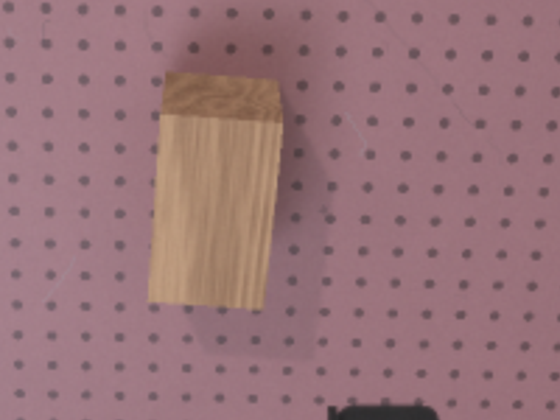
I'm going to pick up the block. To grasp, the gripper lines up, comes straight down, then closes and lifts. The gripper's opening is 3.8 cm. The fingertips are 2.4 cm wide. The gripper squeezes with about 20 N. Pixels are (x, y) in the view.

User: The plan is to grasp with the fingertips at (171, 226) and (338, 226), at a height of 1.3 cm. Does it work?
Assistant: No.
